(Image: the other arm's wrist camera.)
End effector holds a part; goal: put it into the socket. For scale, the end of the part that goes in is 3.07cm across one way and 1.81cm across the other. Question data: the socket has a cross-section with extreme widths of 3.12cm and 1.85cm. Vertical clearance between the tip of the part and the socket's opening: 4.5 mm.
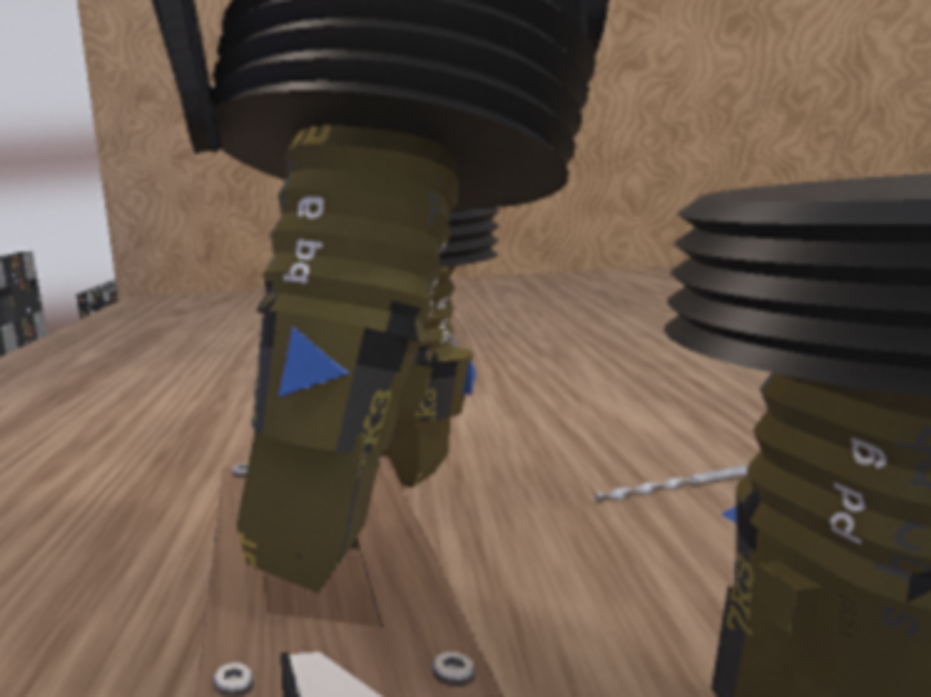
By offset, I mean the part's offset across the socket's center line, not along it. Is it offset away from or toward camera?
Toward
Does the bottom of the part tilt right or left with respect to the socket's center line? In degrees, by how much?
Left, 15°
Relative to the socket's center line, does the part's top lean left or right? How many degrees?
Right, 15°
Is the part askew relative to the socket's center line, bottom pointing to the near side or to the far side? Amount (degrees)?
Near side, 13°
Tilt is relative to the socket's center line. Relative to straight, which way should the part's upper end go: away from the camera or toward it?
Its upper end should go toward the camera.
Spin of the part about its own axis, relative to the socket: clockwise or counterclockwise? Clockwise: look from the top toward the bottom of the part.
Clockwise
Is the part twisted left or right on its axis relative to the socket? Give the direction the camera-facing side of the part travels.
Left
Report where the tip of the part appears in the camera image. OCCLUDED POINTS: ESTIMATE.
[294, 564]
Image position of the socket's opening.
[316, 578]
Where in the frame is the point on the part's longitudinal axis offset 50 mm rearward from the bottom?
[354, 277]
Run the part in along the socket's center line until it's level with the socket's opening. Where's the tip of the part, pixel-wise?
[296, 587]
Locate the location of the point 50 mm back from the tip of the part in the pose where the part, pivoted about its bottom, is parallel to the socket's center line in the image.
[276, 273]
